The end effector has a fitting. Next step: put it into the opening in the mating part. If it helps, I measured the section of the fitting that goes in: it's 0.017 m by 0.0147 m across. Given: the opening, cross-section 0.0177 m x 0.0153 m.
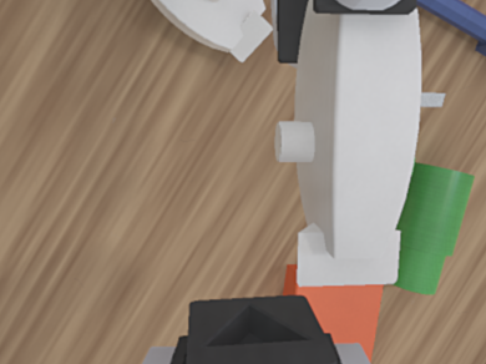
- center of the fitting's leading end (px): (339, 275)
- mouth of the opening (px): (254, 327)
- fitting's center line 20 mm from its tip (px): (344, 162)
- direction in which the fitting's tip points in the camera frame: [-0.01, 0.98, 0.20]
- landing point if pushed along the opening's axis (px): (338, 320)
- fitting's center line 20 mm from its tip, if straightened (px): (342, 162)
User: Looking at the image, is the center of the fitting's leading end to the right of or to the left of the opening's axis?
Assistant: right
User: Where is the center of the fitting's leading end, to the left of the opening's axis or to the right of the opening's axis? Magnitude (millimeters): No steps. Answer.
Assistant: right, 14.7 mm
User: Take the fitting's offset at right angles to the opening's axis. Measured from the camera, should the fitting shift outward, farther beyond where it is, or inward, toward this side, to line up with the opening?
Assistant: Inward
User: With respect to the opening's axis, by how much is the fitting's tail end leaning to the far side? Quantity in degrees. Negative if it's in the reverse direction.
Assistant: 2.2
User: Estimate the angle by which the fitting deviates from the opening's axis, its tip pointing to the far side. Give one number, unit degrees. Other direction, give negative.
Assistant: -2.2
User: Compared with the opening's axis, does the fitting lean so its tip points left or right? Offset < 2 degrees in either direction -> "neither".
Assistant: neither
